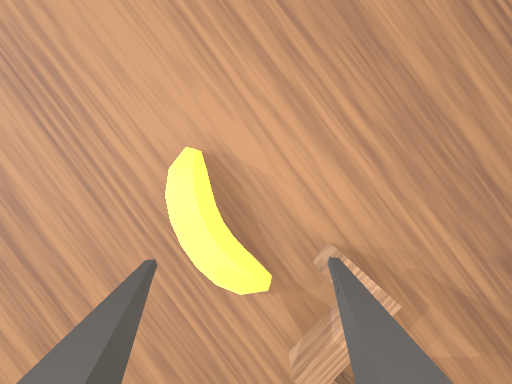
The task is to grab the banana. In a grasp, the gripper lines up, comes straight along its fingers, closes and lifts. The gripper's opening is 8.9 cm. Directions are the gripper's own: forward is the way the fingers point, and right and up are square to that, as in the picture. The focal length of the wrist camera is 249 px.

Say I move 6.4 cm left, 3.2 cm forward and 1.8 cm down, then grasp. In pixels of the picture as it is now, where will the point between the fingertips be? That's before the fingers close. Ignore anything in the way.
(149, 240)

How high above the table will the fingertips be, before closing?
1.5 cm

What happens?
A finger hits the banana on the way in.
